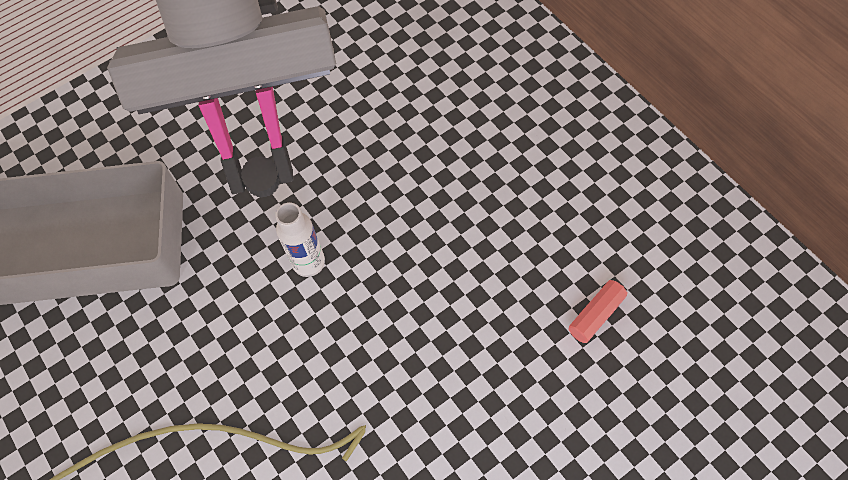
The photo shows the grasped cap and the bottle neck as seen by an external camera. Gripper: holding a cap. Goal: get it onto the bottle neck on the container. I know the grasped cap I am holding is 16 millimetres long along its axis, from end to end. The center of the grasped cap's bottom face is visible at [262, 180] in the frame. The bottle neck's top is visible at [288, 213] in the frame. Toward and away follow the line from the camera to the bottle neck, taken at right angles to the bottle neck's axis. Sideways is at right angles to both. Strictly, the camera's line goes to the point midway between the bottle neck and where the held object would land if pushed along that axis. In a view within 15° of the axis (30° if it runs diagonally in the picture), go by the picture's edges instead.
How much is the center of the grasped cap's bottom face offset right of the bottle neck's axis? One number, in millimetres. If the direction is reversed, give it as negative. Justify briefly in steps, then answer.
Leading end at [262, 180], bottle neck at [288, 213]
Gap along the axis ≈ 55.3 mm
Pushed straight on, it lands at [278, 216]
Its miss has a component of 9.8 px left
Scale that way ≈ 1.3 px/mm
Offset = 9.8 / 1.3 = 7.5 mm
=> -7.5

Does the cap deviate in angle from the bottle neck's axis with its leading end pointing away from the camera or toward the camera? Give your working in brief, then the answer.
If it were straight, the cap would be seen about 34° from end-on
It's seen about 18° from end-on
Its back end leans 34 - 18 = 16° toward the camera, so its leading end points away from the camera
=> Away

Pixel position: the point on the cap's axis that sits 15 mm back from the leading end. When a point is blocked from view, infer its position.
[259, 174]

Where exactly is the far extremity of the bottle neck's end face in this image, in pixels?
[283, 203]

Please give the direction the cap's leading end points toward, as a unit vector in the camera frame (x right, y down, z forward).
[-0.07, 0.21, 0.97]

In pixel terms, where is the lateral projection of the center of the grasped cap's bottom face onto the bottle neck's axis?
[272, 177]

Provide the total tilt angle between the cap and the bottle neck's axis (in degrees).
16°
